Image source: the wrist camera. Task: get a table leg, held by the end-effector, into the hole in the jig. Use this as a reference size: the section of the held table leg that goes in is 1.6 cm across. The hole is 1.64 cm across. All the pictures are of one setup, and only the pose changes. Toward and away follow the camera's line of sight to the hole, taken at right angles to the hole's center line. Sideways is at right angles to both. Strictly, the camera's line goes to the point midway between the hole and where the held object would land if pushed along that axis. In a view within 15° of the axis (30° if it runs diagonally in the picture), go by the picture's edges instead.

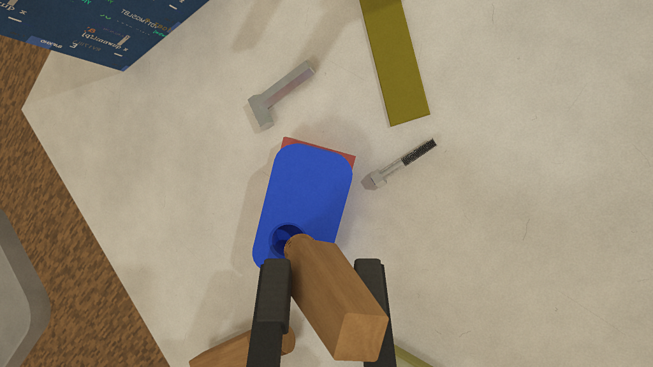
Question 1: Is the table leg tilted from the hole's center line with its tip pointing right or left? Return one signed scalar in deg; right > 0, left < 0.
-17

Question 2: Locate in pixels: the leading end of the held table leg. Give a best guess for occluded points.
[300, 249]

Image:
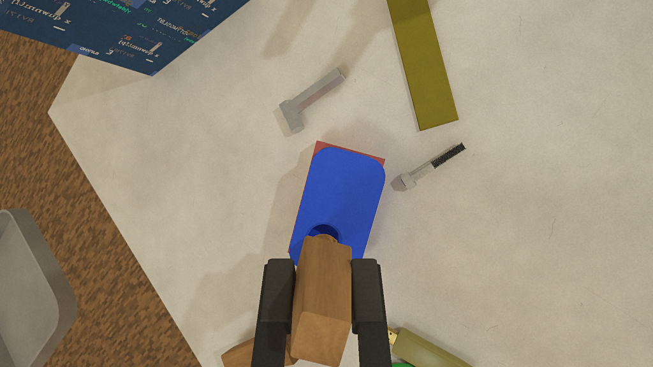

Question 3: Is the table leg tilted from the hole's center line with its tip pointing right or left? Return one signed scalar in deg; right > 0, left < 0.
0

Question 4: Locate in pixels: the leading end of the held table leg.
[323, 249]

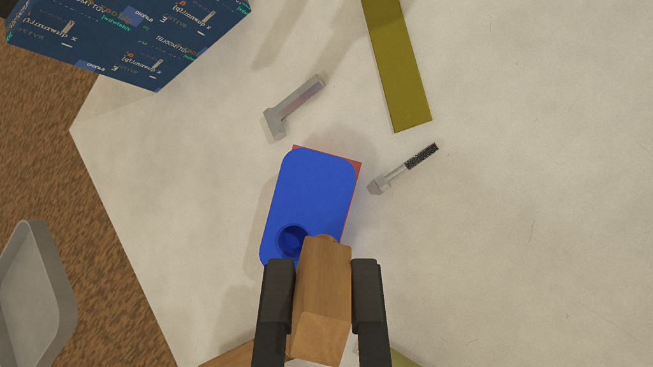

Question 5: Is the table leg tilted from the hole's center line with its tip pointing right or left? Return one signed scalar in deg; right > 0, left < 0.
-7

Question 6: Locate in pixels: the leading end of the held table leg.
[323, 249]

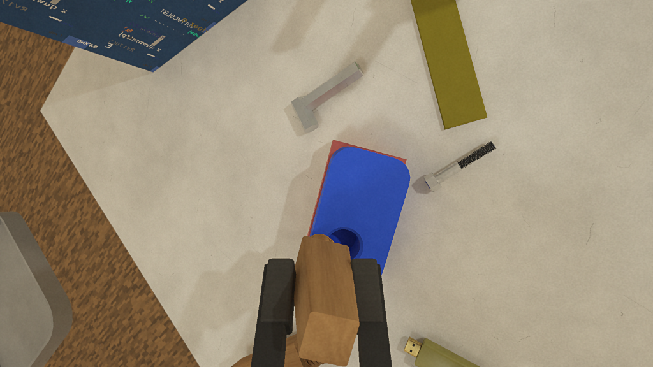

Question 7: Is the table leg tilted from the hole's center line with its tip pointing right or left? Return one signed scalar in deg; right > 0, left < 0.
-2

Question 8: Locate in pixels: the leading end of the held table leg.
[318, 249]

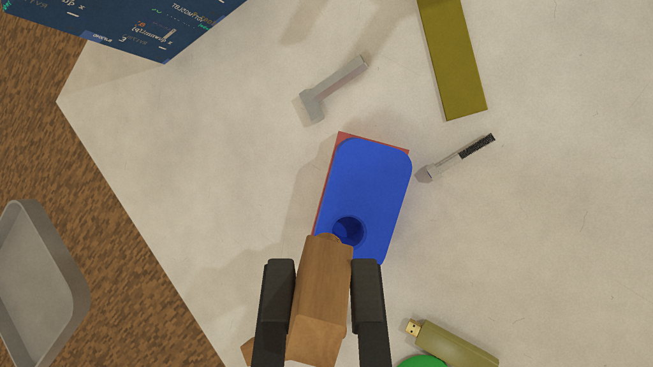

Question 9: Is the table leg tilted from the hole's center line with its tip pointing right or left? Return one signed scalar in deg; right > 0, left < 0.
2

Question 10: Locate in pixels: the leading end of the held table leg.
[326, 247]

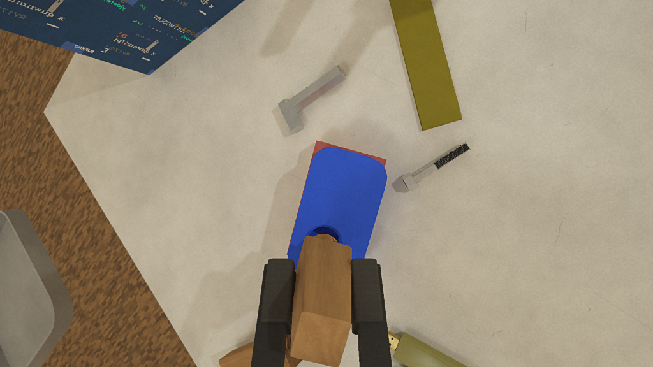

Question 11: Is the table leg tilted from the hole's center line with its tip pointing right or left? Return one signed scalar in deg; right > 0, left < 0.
0

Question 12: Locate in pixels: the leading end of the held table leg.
[323, 249]

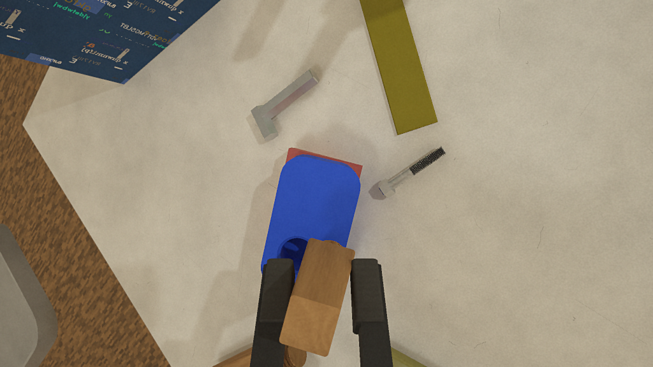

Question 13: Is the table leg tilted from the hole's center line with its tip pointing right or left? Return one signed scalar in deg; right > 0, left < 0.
5

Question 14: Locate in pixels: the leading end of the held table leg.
[329, 256]

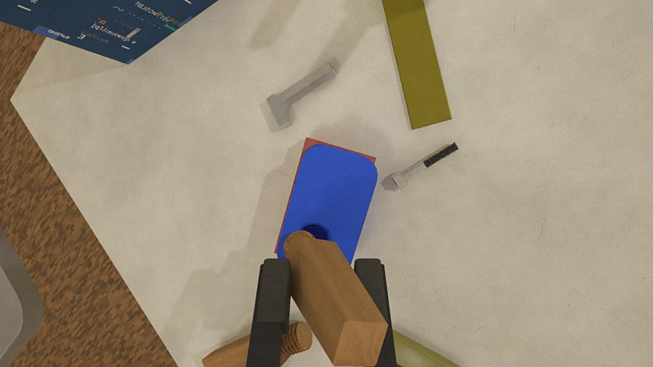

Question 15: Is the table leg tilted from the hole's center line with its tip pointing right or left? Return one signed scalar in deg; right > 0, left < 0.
-14

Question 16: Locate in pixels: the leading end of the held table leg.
[299, 245]
